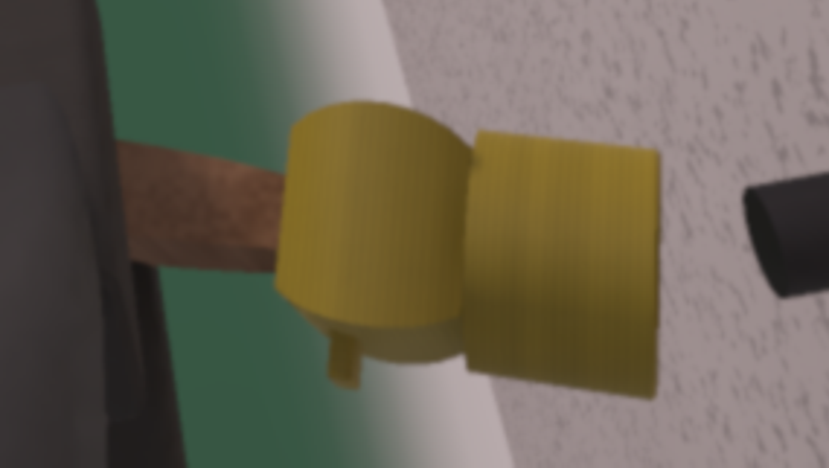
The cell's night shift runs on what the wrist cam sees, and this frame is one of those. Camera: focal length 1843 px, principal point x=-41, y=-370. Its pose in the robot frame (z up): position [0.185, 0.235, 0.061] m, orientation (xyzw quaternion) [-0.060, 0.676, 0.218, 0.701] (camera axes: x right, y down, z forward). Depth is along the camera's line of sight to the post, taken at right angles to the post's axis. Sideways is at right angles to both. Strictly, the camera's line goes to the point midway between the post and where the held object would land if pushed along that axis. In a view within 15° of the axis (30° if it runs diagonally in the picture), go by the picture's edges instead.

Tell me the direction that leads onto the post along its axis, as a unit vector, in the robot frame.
[0.00, 0.00, -1.00]
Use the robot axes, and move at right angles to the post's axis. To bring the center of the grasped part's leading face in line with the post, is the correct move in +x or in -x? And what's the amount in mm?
4.3 mm -x
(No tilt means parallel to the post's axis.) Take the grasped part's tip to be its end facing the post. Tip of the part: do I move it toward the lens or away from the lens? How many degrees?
Away from the lens, 11°
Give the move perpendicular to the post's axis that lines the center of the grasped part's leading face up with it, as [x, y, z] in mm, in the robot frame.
[-4.3, -5.1, 0.0]
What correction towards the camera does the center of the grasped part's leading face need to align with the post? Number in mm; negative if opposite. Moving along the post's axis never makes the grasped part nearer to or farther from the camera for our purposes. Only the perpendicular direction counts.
6.6
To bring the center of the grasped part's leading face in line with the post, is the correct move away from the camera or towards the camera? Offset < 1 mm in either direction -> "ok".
Towards
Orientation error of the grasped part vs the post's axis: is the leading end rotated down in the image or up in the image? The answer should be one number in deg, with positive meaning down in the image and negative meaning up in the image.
18
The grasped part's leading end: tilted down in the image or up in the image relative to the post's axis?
Down
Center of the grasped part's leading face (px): x=659, y=273
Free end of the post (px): x=764, y=242
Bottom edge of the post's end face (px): x=782, y=299
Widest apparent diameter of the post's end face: 119 px
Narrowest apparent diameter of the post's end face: 28 px
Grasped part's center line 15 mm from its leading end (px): x=384, y=237
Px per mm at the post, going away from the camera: 4.9
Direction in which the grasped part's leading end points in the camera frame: [0.94, 0.02, -0.35]
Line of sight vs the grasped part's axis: 90°
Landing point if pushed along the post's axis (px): x=737, y=259
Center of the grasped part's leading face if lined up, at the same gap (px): x=681, y=257
